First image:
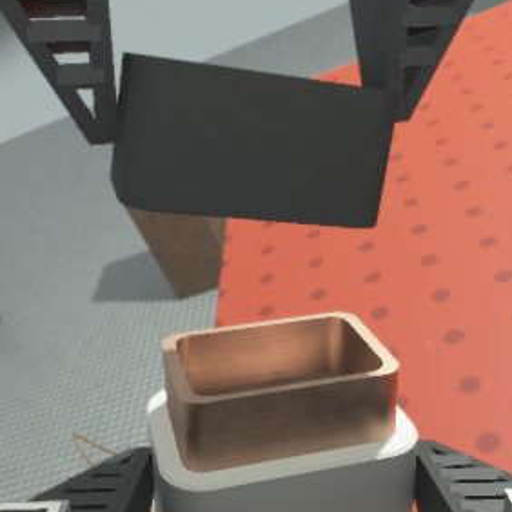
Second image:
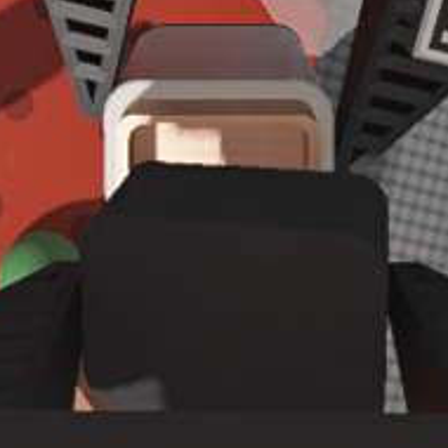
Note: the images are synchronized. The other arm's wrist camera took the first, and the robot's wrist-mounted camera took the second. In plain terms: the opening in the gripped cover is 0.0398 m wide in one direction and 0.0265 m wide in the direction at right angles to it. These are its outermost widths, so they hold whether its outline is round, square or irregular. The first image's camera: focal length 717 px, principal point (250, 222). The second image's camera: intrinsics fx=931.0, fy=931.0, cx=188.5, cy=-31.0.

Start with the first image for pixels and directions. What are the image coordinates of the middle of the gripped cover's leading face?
(238, 201)
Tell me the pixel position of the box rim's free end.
(275, 352)
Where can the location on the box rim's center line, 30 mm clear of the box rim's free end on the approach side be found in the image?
(273, 192)
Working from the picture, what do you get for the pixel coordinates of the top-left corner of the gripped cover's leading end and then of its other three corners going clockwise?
(107, 174), (324, 195), (387, 231), (120, 209)
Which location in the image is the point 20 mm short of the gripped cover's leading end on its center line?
(255, 82)
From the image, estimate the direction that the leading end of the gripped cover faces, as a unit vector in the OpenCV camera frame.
[-0.14, 0.97, 0.21]
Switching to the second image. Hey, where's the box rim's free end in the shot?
(218, 181)
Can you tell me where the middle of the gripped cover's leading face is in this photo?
(252, 252)
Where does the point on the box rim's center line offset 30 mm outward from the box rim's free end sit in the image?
(217, 242)
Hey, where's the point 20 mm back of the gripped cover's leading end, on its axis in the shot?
(230, 317)
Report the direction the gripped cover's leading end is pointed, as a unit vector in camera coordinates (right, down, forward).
[0.22, -0.15, 0.96]
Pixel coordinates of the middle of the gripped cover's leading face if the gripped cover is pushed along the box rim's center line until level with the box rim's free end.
(247, 192)
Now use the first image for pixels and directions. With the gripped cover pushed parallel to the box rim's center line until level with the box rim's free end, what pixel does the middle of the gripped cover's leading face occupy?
(243, 351)
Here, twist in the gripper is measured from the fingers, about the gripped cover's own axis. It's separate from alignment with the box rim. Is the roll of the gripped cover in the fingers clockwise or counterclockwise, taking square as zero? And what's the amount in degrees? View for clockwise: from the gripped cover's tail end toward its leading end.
0 deg
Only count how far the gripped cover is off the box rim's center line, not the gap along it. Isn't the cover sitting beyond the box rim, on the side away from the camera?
Yes
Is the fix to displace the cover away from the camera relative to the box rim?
No
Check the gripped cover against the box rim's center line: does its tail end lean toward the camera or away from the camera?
away
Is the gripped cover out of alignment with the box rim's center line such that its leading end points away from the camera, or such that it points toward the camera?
toward
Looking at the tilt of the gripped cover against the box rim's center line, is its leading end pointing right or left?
left
